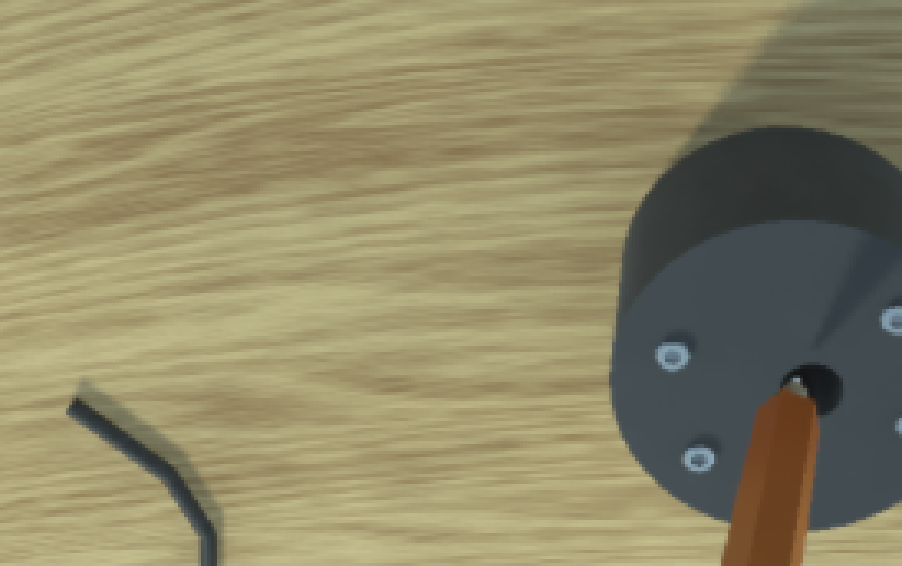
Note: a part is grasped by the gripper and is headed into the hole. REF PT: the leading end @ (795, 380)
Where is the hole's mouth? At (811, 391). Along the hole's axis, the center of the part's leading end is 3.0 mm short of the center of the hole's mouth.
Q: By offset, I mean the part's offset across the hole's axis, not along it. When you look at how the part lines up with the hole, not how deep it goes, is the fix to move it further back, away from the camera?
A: Yes
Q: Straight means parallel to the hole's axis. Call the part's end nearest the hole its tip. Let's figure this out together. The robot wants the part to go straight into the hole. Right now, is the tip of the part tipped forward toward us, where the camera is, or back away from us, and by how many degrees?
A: Back away from us, 10 degrees.
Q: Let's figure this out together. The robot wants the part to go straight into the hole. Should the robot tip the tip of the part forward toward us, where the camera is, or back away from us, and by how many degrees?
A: Forward toward us, 10 degrees.
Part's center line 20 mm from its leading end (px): (784, 440)
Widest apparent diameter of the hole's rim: 65 px
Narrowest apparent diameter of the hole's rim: 54 px
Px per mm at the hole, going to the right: 7.6
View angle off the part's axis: 21 deg
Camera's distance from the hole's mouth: 19.1 cm
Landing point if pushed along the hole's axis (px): (794, 369)
